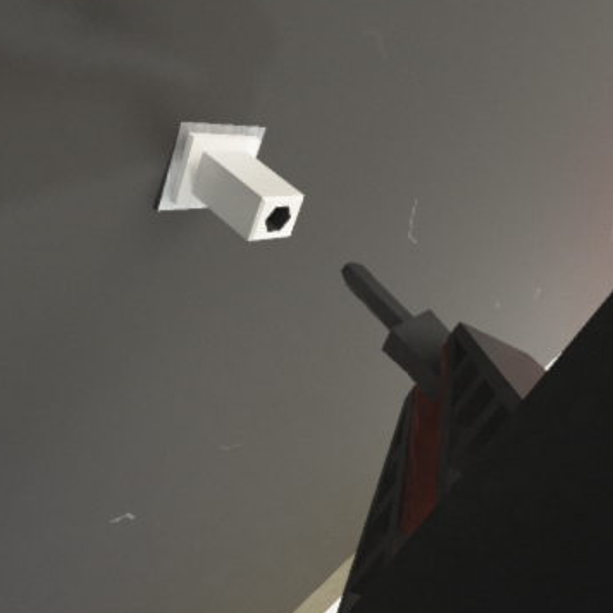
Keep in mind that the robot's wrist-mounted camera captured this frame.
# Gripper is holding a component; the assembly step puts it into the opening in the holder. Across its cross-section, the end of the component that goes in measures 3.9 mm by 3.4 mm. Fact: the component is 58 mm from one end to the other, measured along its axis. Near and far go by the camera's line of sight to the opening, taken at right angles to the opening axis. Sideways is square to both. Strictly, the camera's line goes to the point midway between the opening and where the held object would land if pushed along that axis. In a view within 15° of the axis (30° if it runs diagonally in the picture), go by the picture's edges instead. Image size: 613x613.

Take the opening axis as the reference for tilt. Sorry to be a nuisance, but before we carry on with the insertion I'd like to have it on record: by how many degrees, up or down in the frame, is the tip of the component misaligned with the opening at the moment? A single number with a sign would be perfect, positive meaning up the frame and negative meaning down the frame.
+6.6°
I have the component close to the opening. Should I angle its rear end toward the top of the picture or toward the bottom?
Top
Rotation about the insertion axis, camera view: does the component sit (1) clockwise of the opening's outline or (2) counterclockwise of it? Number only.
2
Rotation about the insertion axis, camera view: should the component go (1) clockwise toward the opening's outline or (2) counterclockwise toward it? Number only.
1
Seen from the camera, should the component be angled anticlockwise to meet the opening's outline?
No
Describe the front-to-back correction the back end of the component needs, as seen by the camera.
Leaning toward the camera
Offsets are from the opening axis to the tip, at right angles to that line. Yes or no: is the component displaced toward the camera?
No
